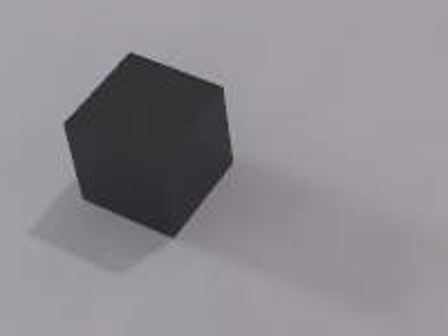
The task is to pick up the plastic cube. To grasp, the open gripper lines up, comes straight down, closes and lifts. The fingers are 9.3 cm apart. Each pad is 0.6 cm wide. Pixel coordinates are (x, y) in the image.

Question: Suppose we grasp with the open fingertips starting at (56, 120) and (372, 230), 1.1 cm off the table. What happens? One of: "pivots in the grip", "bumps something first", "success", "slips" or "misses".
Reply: success
